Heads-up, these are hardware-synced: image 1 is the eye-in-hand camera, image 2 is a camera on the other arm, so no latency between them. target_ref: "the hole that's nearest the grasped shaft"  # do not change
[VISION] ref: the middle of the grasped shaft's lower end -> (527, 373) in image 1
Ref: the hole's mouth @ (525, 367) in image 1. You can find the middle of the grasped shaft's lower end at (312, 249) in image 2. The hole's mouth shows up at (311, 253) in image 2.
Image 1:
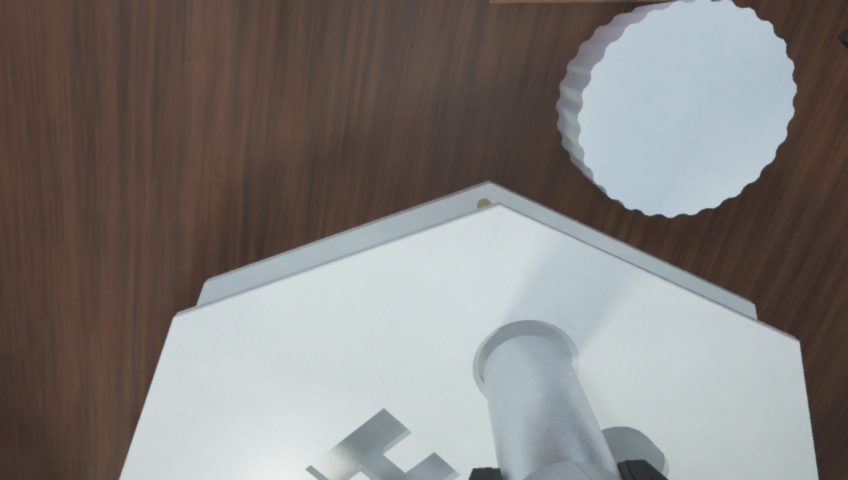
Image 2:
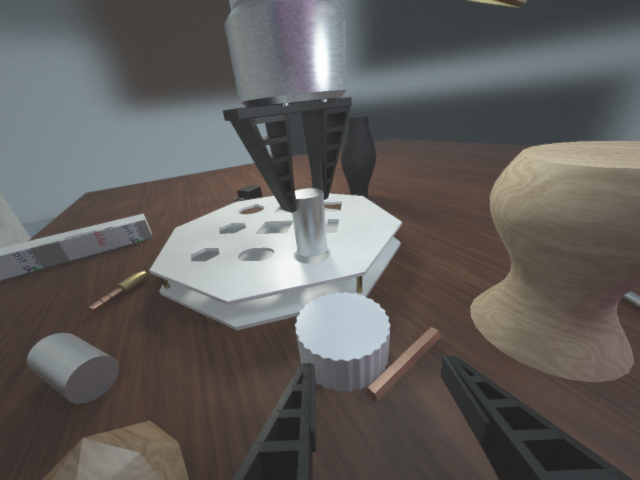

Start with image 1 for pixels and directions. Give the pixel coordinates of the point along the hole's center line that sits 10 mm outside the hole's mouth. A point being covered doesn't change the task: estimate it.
(531, 386)
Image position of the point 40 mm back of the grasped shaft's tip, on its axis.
(556, 471)
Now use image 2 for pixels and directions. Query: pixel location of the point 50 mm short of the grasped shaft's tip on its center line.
(306, 194)
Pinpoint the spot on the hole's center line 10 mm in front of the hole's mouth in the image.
(310, 244)
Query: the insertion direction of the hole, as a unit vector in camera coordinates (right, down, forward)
[0.10, 0.88, 0.47]
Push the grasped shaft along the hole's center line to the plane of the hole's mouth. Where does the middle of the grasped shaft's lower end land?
(312, 253)
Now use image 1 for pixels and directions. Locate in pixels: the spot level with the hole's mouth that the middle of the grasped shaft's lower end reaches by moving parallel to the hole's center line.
(524, 364)
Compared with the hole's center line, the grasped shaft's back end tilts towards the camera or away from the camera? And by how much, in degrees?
0 degrees
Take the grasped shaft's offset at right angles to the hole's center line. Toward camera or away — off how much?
1 mm toward the camera.
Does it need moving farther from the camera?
Yes.
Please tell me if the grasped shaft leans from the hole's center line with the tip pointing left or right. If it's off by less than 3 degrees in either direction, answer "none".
none
